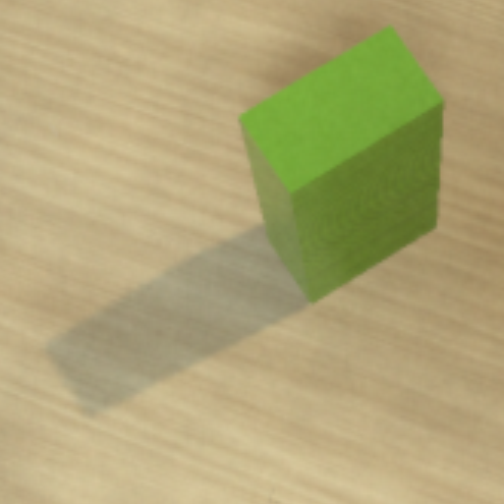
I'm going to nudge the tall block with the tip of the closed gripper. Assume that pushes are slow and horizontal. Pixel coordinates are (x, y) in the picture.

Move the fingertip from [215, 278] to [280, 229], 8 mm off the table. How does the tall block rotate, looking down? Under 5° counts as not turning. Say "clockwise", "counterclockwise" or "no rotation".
clockwise
